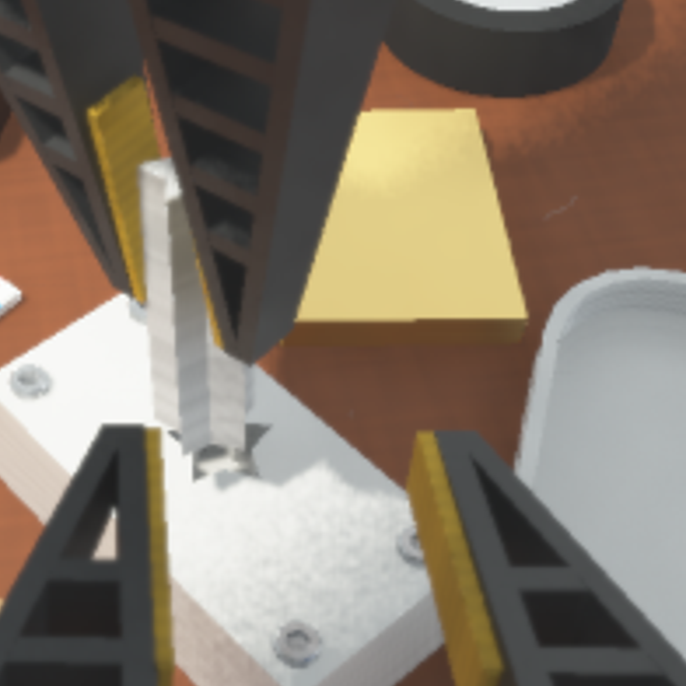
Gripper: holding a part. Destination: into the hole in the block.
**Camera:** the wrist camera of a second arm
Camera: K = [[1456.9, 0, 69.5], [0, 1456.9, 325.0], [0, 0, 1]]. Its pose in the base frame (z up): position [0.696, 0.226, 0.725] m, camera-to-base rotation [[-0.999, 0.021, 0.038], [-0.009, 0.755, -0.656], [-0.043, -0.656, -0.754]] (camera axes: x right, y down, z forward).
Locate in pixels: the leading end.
(206, 425)
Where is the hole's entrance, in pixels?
(220, 443)
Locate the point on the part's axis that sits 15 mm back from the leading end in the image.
(203, 344)
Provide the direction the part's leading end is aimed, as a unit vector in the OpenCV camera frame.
[0.09, 0.78, 0.62]
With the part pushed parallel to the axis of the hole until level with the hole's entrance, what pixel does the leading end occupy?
(204, 465)
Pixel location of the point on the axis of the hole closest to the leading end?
(223, 402)
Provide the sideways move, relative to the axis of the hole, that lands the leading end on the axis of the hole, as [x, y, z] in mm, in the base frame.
[-2.6, -4.0, 0.0]
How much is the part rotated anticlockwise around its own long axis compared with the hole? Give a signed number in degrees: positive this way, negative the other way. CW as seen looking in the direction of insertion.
3
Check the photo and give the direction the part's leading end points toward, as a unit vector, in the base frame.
[-0.05, 0.17, -0.98]
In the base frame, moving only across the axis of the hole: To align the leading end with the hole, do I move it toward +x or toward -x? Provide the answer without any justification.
-x
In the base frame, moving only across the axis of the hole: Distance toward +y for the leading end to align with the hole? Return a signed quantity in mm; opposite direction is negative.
-4.0
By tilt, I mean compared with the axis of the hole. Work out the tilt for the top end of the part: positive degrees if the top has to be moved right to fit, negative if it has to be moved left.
+4°
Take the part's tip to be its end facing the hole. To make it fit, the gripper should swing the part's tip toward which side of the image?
Left
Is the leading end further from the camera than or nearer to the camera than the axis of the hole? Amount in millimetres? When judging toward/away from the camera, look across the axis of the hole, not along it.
4.2 mm nearer
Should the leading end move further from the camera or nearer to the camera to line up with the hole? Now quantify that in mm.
4.2 mm further
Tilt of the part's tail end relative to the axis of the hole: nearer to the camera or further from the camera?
Further
